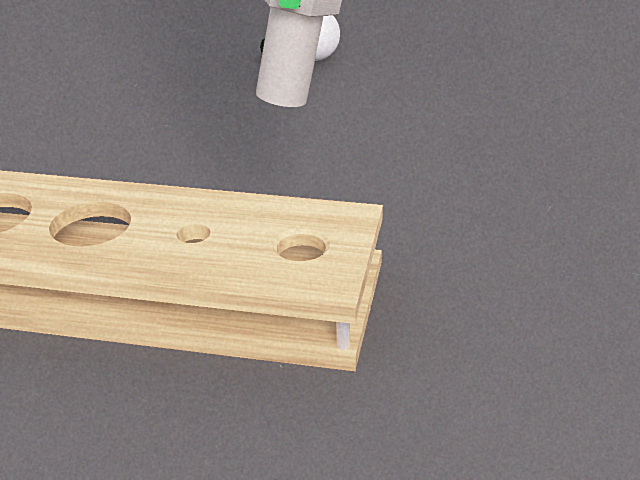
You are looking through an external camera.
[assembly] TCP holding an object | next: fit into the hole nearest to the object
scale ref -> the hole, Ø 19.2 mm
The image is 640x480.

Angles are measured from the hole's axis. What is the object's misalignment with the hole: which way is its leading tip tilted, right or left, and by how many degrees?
Left, 12.6 degrees
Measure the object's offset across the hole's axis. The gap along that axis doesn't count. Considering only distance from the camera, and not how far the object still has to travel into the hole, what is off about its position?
It is too far from the camera
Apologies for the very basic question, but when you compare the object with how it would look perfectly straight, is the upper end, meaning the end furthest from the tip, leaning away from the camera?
Yes
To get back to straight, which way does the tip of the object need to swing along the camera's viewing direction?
Away from the camera
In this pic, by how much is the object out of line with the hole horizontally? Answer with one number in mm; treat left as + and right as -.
+5.2 mm
